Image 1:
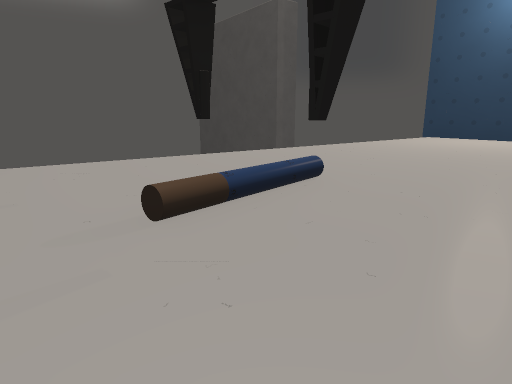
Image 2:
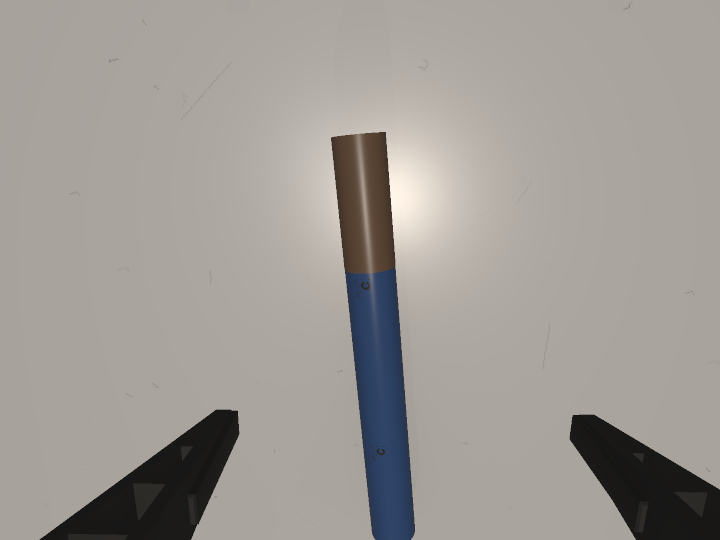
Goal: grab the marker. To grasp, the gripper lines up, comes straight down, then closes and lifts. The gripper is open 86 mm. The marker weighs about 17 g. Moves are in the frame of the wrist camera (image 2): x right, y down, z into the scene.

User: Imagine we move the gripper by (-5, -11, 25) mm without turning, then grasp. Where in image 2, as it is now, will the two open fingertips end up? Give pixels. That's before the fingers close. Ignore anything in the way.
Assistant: (244, 360) and (518, 364)

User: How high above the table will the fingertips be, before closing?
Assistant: 16 mm

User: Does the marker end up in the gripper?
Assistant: No
